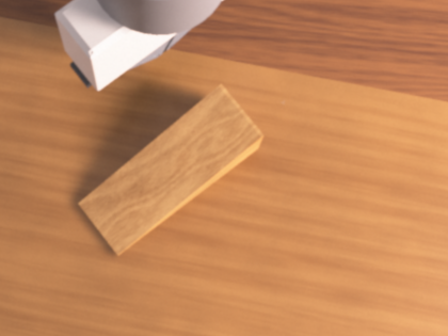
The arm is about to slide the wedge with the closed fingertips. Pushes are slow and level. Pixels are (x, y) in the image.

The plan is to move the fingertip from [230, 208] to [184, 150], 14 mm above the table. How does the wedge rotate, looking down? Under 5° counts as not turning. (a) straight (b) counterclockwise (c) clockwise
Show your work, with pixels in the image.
In the image, it goes mostly up.
The center of mass is at [188, 157].
The push's line passes through the center of mass.
Pushing up, through the center of mass, slides it with almost no turn.
Answer: a
